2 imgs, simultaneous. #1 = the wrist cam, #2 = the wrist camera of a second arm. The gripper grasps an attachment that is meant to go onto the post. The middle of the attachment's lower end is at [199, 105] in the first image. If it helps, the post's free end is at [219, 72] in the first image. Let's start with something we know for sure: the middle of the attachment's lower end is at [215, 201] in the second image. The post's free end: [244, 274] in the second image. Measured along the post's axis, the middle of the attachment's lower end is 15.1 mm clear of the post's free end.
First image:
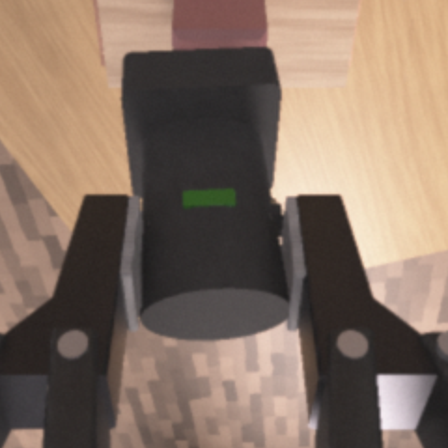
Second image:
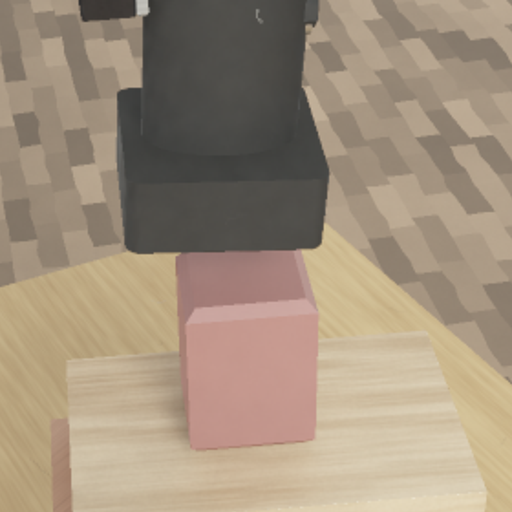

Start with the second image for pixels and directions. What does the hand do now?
Swing the attachment's rear end 4° to the left, pivoting on its leading end. Move the attachment 5.1 mm to the right and 0.7 mm toward the viewer. Then guide it straight on.
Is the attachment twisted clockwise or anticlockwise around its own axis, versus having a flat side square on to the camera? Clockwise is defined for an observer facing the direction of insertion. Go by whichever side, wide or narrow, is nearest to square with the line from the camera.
anticlockwise
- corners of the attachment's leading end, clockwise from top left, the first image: [121, 51], [274, 45], [265, 152], [133, 158]
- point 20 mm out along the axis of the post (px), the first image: [220, 122]
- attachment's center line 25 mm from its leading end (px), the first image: [205, 182]
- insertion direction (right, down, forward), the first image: [0.00, -0.65, 0.76]
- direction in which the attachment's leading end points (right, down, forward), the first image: [-0.07, -0.68, 0.73]
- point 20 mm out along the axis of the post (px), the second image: [243, 177]
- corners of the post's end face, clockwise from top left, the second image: [185, 251], [291, 242], [306, 298], [195, 308]
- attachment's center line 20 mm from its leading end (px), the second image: [221, 98]
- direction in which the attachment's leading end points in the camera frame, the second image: [0.00, 0.73, 0.68]
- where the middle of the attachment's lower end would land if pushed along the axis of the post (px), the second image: [217, 273]
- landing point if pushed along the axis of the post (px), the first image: [200, 69]
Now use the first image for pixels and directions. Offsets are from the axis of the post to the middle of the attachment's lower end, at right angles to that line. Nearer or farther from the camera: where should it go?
farther
